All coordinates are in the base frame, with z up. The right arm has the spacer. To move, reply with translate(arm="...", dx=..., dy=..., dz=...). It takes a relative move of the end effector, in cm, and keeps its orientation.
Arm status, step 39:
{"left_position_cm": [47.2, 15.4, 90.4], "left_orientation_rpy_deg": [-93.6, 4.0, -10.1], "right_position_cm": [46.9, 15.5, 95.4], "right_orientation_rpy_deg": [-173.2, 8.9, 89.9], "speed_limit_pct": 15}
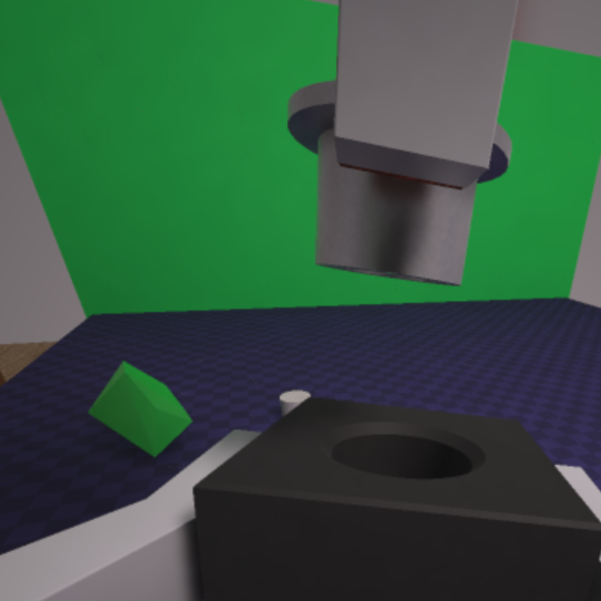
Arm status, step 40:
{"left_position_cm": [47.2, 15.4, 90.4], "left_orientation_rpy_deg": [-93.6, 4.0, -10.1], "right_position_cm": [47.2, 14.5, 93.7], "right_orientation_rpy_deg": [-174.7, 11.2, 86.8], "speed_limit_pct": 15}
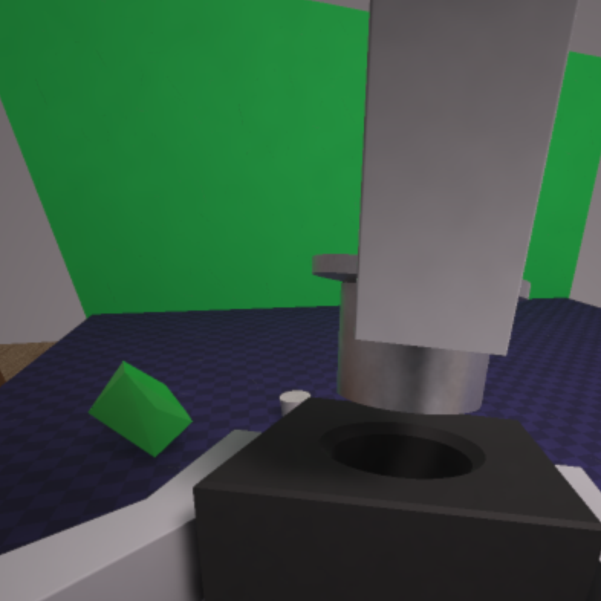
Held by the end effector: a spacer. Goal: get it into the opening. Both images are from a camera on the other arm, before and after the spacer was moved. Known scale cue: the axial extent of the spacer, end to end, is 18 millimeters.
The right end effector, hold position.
translate(arm="right", dx=0.0, dy=0.0, dz=0.0)
